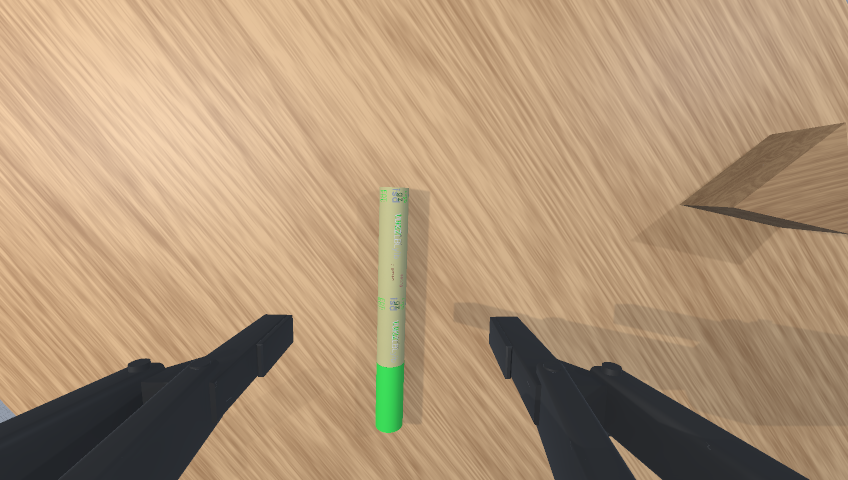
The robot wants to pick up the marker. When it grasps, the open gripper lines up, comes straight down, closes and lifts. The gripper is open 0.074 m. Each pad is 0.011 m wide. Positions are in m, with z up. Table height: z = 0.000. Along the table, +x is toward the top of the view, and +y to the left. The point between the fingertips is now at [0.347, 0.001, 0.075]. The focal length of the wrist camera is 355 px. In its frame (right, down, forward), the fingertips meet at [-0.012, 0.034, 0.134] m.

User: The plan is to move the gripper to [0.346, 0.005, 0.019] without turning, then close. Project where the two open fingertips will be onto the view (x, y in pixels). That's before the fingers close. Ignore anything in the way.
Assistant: [322, 289] and [460, 290]

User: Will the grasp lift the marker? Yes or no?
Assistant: No
